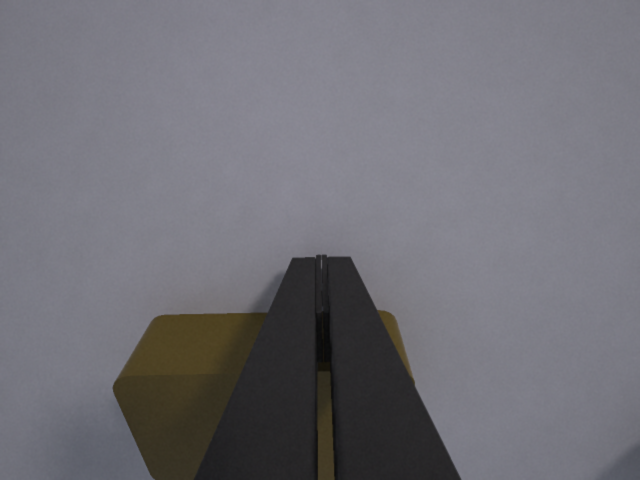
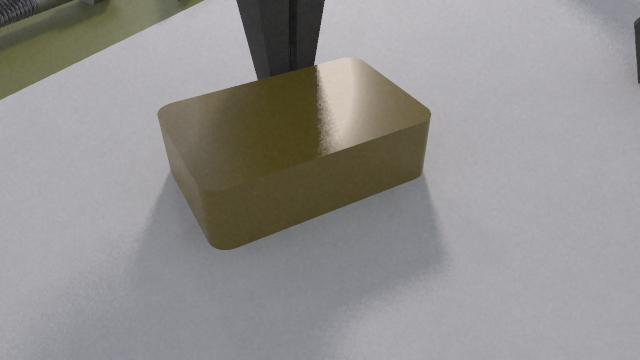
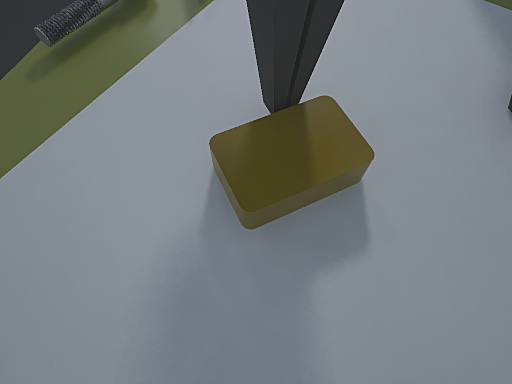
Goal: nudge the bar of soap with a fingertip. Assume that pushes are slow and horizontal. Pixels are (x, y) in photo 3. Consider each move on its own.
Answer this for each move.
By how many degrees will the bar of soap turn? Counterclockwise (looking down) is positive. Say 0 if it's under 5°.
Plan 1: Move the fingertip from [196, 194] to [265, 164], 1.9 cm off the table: 0
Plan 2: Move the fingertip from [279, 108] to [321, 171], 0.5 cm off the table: -33
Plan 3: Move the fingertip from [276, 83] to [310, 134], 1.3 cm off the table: -19
